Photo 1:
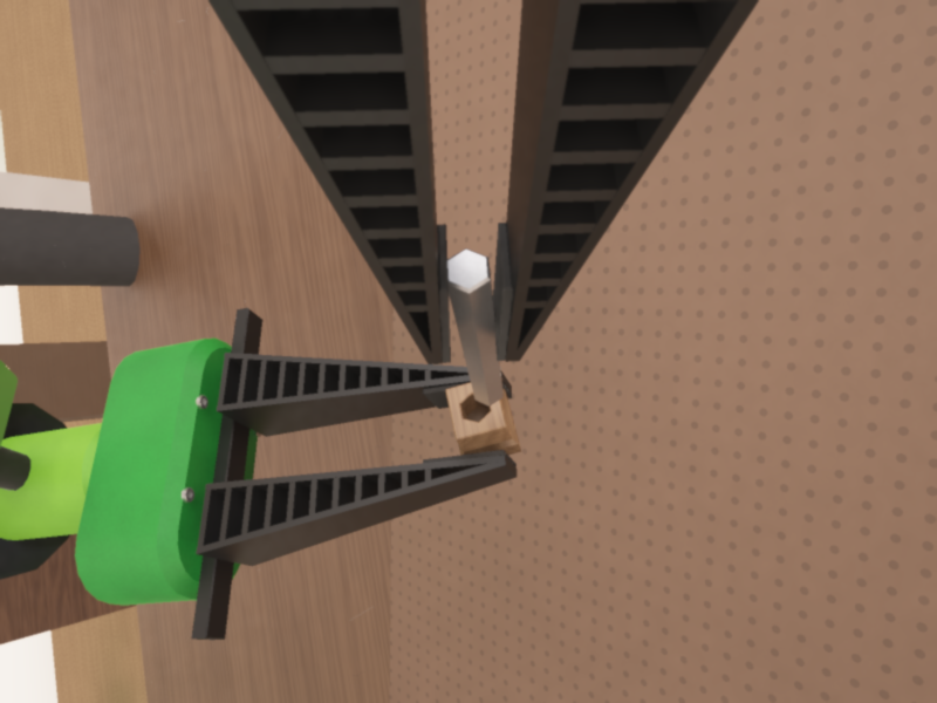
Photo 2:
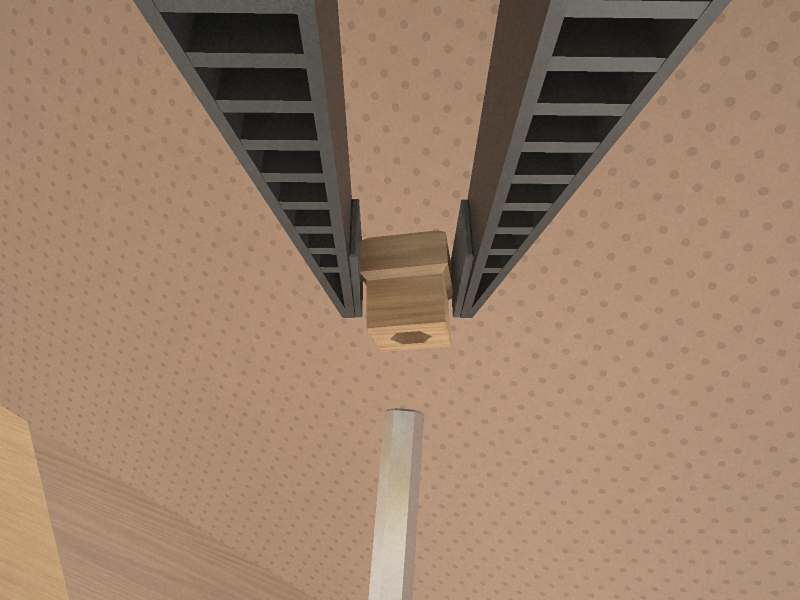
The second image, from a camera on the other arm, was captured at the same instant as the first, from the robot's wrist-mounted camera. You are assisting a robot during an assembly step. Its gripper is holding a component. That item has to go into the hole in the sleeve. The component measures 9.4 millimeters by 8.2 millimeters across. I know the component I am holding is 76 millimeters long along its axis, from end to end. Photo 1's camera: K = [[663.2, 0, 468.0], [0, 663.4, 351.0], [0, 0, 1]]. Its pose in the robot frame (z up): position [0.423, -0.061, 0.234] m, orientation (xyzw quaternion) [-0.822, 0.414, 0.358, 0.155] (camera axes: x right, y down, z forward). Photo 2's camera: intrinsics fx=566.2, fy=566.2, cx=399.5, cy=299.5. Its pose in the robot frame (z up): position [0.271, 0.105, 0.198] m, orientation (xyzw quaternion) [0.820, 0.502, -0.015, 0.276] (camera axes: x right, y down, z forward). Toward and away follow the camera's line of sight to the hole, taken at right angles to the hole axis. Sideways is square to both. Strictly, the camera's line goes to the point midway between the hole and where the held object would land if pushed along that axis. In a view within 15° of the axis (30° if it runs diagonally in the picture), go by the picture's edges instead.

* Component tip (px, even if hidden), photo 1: [488, 391]
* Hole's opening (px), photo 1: [475, 407]
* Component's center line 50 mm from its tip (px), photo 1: [476, 323]
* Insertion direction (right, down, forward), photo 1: [0.19, 0.44, 0.88]
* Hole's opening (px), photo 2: [410, 338]
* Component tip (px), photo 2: [404, 410]
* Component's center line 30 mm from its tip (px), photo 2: [394, 547]
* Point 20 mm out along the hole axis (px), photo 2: [414, 423]
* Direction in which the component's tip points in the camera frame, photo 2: [0.08, -0.95, 0.30]
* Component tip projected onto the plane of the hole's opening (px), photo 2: [402, 348]
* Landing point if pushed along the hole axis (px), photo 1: [497, 410]
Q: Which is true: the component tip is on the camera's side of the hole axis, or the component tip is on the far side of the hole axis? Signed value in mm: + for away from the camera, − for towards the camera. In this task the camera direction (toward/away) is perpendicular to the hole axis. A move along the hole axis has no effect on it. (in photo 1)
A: -4
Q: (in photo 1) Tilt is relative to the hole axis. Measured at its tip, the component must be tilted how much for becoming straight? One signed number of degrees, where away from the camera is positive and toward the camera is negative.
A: -8°
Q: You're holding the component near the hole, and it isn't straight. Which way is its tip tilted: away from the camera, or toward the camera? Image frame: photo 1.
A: away
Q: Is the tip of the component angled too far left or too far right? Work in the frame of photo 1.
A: Too far left
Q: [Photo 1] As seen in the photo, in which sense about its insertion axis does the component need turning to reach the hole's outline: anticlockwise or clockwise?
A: anticlockwise
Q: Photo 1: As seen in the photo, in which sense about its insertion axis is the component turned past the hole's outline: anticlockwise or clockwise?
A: clockwise
